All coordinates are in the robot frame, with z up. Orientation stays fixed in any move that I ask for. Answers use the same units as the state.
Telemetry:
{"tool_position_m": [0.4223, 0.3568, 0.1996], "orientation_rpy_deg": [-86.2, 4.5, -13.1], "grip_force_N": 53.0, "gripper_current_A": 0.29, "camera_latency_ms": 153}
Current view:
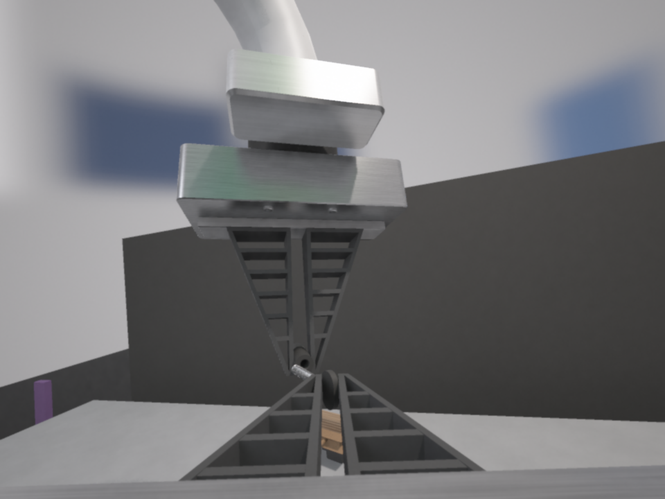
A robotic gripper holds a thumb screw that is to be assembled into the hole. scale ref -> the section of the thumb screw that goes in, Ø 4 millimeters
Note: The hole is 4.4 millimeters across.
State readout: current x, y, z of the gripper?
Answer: [0.4223, 0.3568, 0.1996]
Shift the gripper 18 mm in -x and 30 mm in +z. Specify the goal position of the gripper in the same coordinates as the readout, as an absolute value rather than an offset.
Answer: [0.4043, 0.3568, 0.2296]
